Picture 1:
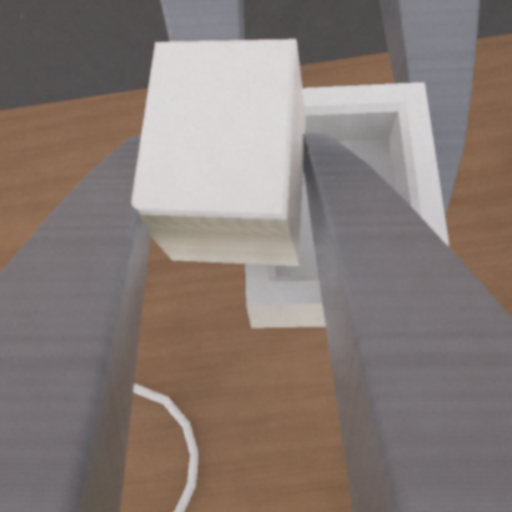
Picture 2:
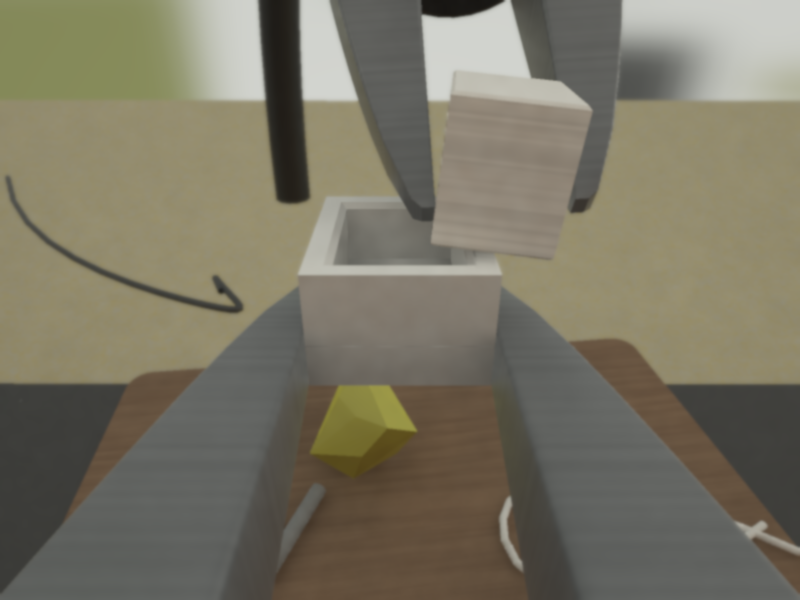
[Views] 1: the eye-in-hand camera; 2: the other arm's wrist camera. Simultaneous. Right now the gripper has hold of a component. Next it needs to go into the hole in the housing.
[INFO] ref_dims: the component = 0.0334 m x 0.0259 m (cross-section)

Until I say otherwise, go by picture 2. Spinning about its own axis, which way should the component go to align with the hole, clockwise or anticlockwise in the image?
It should go anticlockwise.
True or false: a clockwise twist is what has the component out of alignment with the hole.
True
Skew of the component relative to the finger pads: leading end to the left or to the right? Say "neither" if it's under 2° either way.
Left
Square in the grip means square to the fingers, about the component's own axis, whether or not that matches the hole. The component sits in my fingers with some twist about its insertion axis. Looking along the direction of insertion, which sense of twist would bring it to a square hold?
Counterclockwise
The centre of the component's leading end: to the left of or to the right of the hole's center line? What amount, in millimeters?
21 mm right
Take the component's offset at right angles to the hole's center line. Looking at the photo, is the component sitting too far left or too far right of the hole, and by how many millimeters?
Too far right, 21 mm
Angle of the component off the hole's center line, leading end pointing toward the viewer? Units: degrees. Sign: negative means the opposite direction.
0
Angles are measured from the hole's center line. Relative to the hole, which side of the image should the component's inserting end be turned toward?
Right
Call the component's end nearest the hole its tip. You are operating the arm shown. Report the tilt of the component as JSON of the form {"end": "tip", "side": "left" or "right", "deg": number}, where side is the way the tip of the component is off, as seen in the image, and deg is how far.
{"end": "tip", "side": "left", "deg": 5}
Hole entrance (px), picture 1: [340, 187]
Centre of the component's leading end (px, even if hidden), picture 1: [241, 186]
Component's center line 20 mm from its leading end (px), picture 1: [225, 148]
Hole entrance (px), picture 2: [400, 229]
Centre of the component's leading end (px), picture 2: [487, 224]
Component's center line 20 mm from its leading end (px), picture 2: [503, 139]
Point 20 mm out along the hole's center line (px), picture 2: [400, 144]
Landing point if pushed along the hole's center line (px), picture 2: [487, 230]
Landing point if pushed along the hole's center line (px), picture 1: [241, 189]
